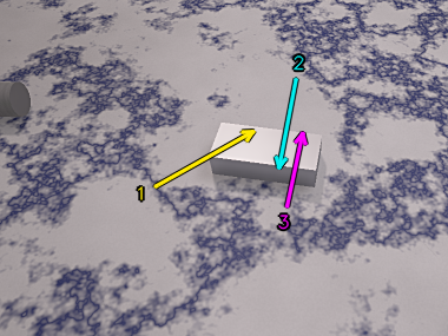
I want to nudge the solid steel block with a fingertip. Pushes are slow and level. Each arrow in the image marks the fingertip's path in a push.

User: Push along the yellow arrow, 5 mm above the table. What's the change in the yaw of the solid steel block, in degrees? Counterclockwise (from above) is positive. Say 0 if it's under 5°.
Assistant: -31
